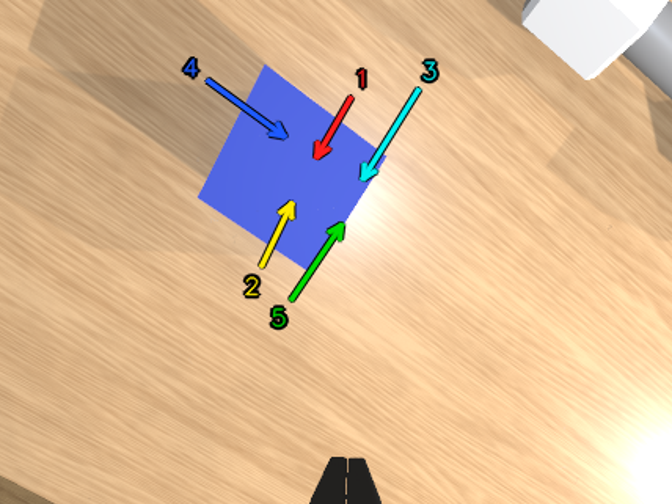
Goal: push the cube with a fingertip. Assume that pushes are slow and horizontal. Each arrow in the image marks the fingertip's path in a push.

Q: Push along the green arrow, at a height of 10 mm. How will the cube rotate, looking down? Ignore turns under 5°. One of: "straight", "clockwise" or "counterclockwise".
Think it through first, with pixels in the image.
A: The push goes from (291, 299) to (341, 225).
In the image, it goes mostly up.
The center of mass is at (298, 180). Projected to the push's height, it's at (303, 181).
The push's line passes right of the center of mass.
Pushing up, right of the center of mass, turns it counterclockwise.
Answer: counterclockwise
